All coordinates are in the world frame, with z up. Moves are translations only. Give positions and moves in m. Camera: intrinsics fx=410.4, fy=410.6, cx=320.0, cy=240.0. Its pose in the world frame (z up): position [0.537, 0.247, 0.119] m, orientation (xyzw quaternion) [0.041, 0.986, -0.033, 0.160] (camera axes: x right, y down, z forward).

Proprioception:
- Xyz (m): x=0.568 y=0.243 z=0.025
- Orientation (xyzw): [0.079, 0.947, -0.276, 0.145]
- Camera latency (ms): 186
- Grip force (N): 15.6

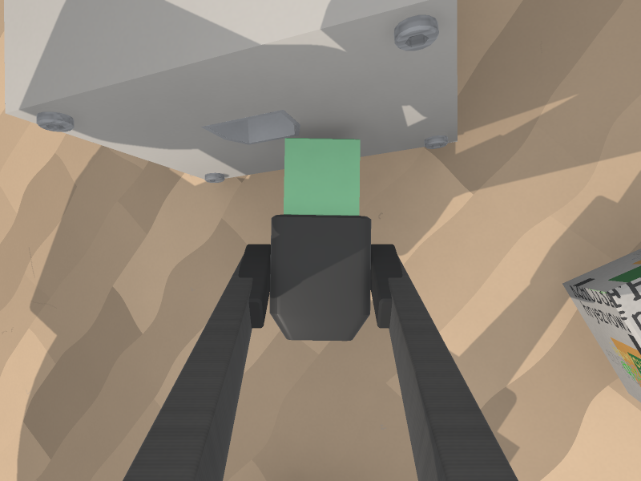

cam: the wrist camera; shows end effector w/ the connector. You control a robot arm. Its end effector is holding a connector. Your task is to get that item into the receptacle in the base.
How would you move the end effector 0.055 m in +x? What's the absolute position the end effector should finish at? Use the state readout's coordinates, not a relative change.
x=0.623 y=0.243 z=0.025
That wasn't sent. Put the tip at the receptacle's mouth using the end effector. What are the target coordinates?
x=0.580 y=0.240 z=0.035
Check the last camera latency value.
186 ms
